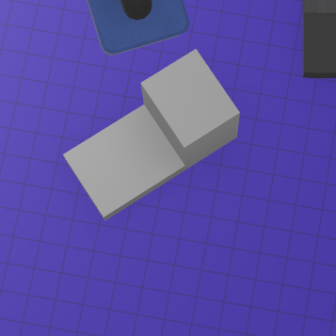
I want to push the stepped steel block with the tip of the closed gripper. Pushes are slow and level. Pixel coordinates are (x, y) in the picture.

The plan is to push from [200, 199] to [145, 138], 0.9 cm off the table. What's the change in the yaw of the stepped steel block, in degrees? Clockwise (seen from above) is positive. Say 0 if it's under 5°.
24
